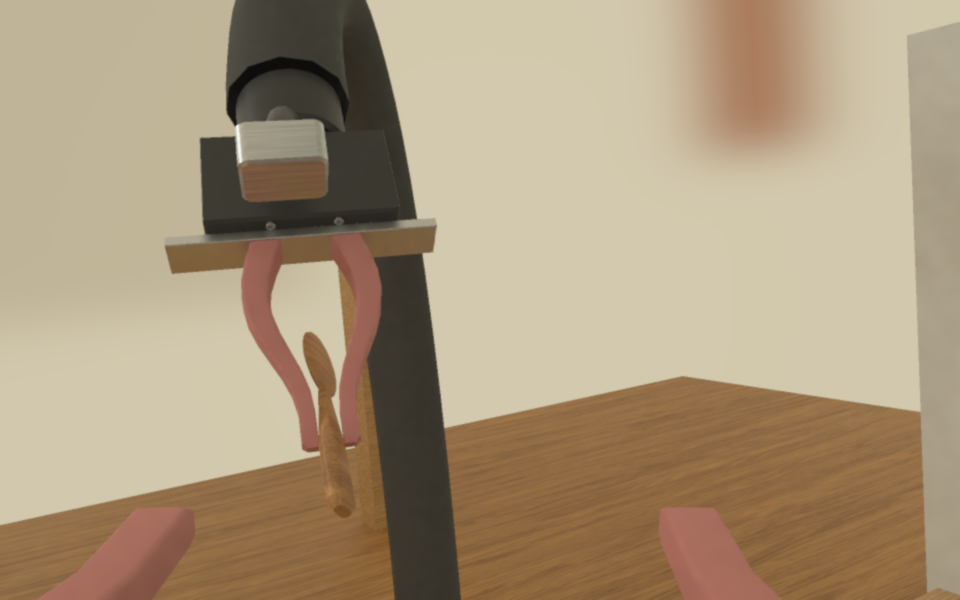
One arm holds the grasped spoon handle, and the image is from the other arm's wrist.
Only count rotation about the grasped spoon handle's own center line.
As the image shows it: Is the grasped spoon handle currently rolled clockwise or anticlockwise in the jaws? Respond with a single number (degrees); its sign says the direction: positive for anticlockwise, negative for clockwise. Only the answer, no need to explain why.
+30.2

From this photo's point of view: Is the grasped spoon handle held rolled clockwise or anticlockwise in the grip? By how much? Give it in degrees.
Anticlockwise, 30.2°

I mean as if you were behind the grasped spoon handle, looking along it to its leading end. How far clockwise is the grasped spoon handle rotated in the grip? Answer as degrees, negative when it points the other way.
+30.2

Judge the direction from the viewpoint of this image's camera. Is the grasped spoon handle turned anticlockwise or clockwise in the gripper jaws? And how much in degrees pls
Anticlockwise, 30.2°
